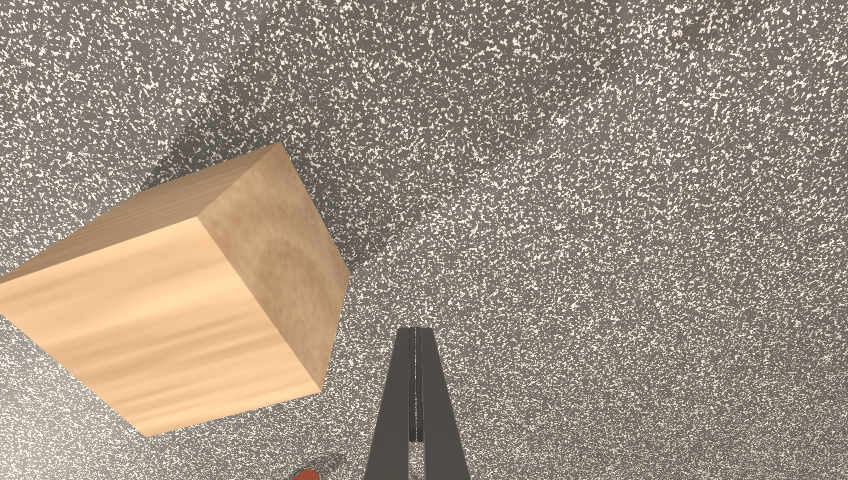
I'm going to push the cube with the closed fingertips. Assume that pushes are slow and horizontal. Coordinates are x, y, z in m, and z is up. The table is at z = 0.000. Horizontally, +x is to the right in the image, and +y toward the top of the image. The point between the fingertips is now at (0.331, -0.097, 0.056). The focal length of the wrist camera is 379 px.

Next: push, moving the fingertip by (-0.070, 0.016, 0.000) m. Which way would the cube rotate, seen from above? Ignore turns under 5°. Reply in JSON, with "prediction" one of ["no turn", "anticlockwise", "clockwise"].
{"prediction": "anticlockwise"}
